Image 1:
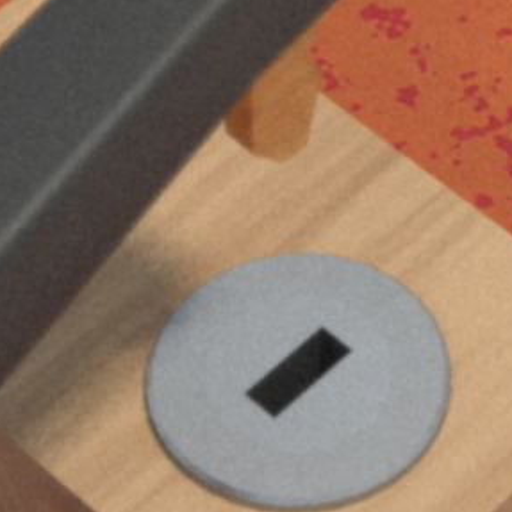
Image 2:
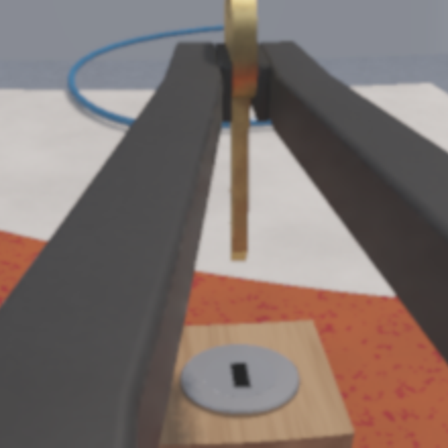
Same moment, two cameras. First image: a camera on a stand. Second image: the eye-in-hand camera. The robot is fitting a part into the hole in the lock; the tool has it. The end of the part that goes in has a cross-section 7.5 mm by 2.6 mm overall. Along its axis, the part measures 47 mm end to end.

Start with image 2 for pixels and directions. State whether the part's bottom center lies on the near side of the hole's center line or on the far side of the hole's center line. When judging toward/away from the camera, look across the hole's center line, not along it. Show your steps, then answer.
Image 2: bottom at (238, 259), hole at (240, 375)
Image 1: bottom at (281, 143), hole at (298, 372)
Let g be the gap along the axis, d the offset away from image 2's camera, and s the offset to the right in image 2
s ≈ -1.4 mm
In image 2 it looks 20.4 mm out along the axis: 0.8 g + 0.6 d = 20.4
In image 1 it looks 0.2 mm across the axis (right is positive): 0.83 d + 0.56 s = 0.2
Solving: g = 24.6 mm, d = 1.2 mm
Final answer: far side

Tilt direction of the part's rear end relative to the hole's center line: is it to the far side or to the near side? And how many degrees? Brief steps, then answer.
Bottom at (238, 259)
30 mm back along its center line: (239, 90)
If it were straight, that would be at (242, 92)
The difference has a component of 2.8 px to the far side
At about 1.53 px/mm, that's 2.8 / 1.53 = 1.8 mm
Its rear end leans asin(1.8 / 30) = 3° that way, so its bottom points to the near side
Final answer: far side, 3°
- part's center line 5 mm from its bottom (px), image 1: (280, 92)
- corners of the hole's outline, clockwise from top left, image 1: (243, 394), (322, 326), (353, 350), (274, 419)
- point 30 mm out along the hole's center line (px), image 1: (276, 114)
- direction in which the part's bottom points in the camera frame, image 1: [-0.03, 0.62, 0.78]
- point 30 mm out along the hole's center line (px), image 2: (246, 234)
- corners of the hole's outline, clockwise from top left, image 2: (229, 363), (246, 362), (251, 387), (233, 388)
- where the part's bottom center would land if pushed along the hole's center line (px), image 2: (233, 371)
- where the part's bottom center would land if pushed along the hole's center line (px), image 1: (299, 352)
